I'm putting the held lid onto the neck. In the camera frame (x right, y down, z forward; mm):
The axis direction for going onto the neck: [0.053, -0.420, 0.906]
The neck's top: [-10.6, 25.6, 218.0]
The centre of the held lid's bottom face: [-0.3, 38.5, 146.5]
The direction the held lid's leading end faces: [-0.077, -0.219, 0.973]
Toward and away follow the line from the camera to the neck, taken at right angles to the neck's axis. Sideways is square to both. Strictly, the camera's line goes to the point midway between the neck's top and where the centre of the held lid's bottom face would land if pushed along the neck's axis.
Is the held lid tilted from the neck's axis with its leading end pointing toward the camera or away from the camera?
Away
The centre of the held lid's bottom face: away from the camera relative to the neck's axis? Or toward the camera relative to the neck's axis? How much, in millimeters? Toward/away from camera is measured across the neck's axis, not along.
20 mm toward
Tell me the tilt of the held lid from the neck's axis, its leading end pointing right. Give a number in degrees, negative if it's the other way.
-6
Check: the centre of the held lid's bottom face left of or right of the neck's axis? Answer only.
Right
